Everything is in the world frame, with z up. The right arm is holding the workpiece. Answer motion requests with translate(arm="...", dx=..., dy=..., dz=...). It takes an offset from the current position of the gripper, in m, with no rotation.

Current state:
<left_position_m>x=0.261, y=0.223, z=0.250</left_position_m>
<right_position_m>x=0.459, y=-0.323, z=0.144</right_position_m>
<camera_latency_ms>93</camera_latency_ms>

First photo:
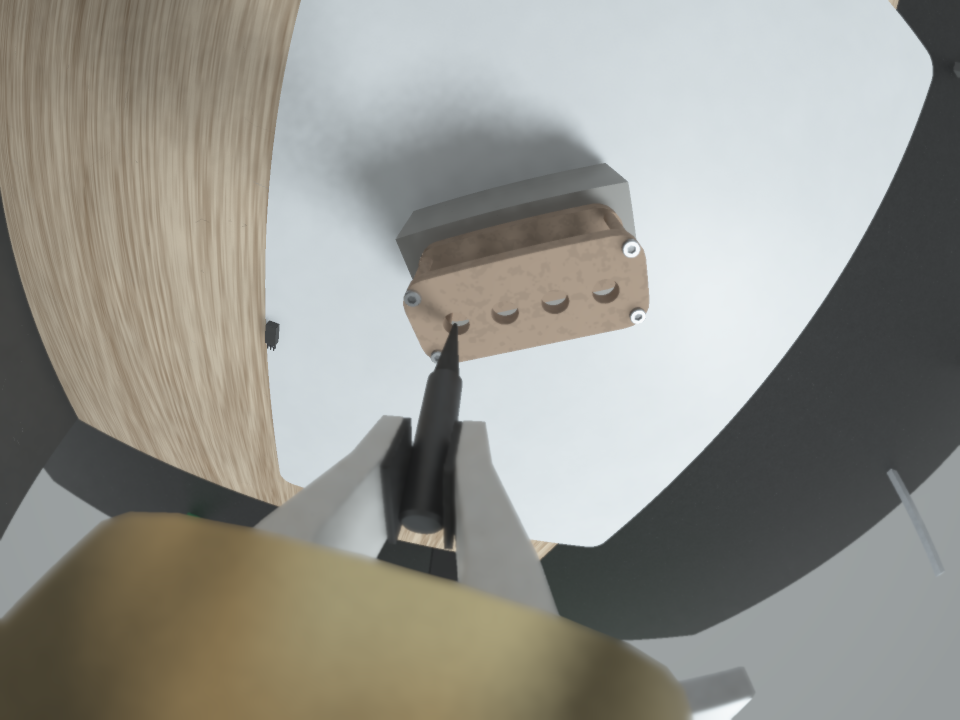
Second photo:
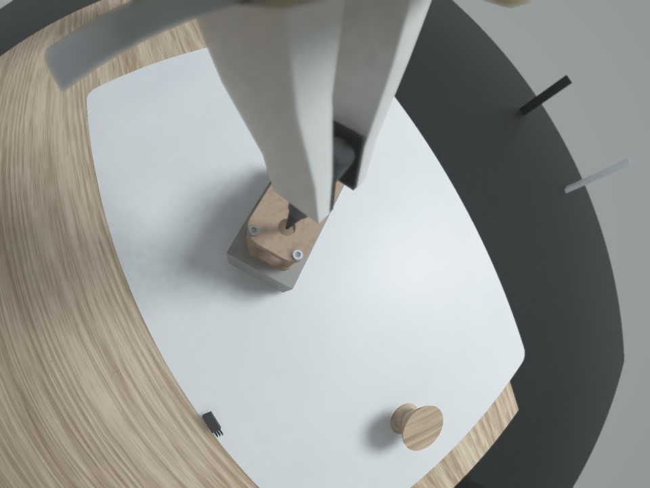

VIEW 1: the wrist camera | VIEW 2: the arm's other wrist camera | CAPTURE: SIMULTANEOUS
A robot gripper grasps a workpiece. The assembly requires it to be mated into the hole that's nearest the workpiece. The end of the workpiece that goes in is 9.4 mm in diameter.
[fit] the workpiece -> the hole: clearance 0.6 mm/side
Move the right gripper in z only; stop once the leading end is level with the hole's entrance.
translate(arm="right", dx=0.000, dy=0.000, dz=0.000)

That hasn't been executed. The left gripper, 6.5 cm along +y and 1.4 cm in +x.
translate(arm="left", dx=0.014, dy=0.065, dz=0.000)

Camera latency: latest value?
93 ms
